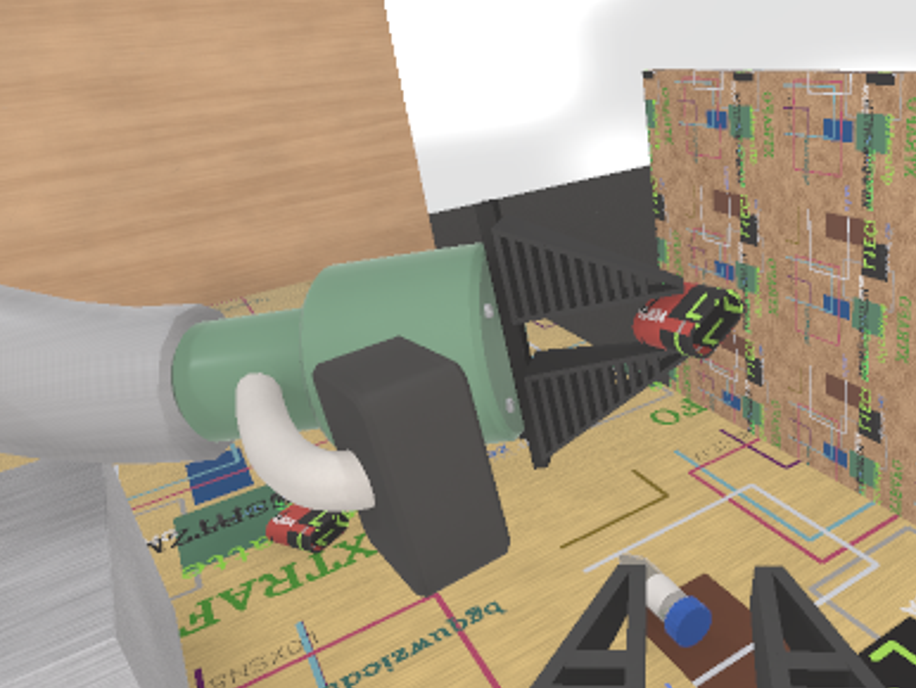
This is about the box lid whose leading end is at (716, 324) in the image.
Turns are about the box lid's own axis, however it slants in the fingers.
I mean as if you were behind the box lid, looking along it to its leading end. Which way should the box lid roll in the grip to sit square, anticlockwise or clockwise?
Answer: anticlockwise

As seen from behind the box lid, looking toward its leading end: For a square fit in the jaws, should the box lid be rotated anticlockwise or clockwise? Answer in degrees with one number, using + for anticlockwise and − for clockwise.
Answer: 27
